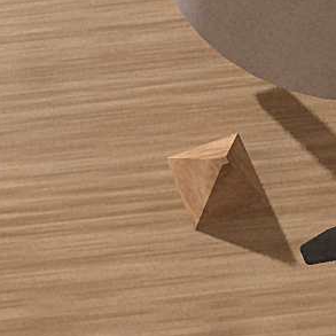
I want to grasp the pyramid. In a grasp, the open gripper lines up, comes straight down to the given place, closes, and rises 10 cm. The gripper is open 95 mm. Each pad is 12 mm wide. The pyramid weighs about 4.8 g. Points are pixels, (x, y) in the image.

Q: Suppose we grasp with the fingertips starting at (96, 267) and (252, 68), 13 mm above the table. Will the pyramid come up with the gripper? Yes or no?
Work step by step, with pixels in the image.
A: Way in: clear.
The fingers overlap it by 3 mm from their tips.
They only catch its edge, so the first finger pushes it aside.
Answer: No
